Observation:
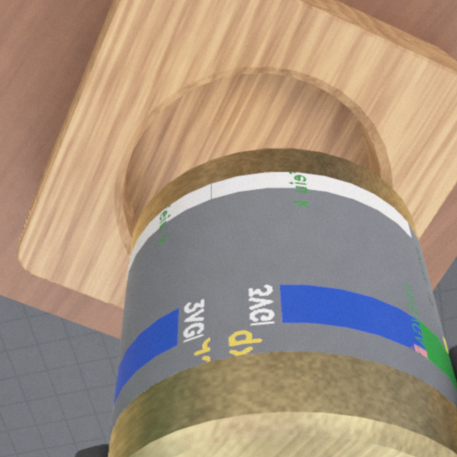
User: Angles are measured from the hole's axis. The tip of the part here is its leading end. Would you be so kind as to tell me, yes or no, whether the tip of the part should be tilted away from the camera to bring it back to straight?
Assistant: Yes

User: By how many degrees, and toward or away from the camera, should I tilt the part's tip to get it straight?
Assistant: 16 degrees, away from the camera.

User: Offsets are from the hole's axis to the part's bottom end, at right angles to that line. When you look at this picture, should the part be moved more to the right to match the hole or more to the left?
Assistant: left

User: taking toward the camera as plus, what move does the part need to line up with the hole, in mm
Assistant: -3.7 mm

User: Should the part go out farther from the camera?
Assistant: Yes

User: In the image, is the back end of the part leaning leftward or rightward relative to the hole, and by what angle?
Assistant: Leftward, 7°

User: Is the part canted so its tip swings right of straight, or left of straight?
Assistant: Right

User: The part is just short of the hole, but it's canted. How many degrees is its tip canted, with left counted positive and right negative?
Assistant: -7°
